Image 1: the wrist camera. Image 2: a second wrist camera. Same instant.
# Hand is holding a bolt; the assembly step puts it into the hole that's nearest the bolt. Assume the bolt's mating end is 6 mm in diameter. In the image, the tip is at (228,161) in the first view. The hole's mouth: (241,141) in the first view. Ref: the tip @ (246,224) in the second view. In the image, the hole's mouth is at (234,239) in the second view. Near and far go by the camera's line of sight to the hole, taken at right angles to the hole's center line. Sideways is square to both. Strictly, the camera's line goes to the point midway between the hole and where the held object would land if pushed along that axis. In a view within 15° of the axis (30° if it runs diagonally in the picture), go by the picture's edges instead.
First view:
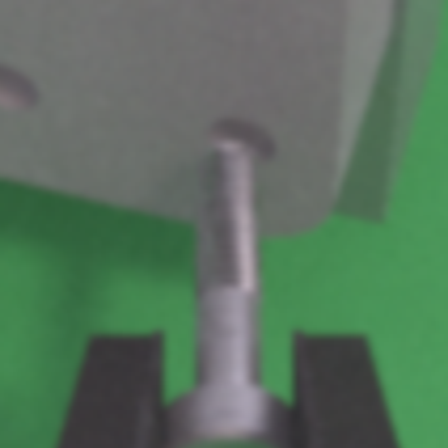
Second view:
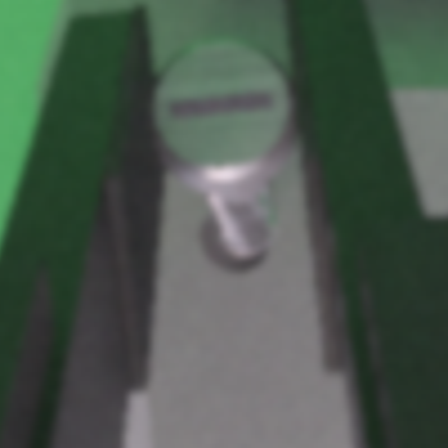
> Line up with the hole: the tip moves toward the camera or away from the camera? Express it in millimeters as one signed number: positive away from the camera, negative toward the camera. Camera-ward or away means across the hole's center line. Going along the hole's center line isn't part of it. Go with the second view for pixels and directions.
-1
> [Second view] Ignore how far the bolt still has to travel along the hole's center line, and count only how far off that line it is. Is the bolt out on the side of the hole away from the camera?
Yes
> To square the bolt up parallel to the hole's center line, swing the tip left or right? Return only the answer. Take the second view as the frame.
left
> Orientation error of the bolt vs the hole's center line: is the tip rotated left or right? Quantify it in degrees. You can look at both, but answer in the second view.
right, 11°
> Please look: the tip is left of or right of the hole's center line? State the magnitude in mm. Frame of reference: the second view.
0 mm
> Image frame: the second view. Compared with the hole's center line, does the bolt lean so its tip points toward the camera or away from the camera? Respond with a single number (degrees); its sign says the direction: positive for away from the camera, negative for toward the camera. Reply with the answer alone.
14
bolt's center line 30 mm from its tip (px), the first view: (228,429)
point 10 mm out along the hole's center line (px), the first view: (210,225)
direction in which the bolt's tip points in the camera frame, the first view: [0.00, -0.78, 0.63]
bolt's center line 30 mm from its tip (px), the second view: (225,121)
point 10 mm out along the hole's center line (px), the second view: (258,197)
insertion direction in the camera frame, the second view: [-0.21, 0.53, 0.82]
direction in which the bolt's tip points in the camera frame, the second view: [0.07, 0.43, 0.90]
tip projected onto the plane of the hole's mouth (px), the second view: (241,232)
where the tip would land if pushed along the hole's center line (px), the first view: (234,144)
